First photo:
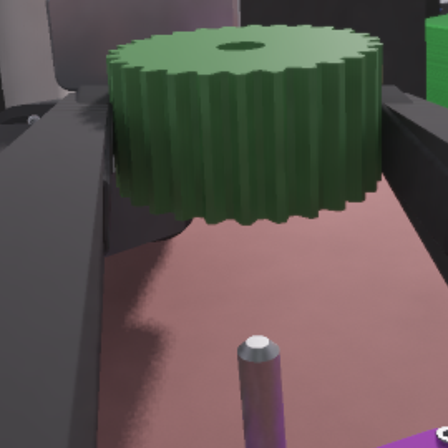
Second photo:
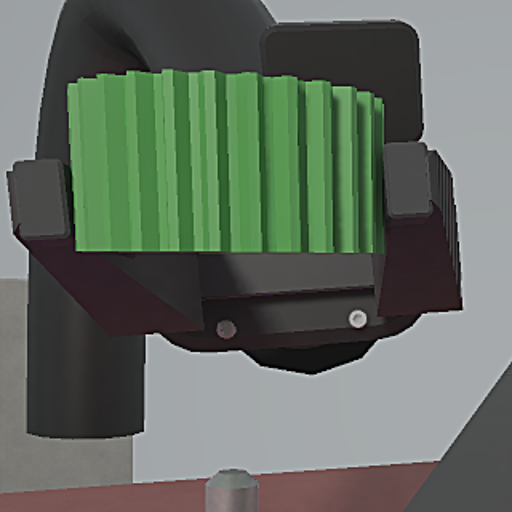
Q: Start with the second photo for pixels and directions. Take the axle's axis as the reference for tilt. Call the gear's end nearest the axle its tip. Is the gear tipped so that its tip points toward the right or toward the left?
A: Its tip points toward the right.
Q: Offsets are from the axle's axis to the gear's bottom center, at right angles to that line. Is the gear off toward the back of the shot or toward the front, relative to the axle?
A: Toward the back
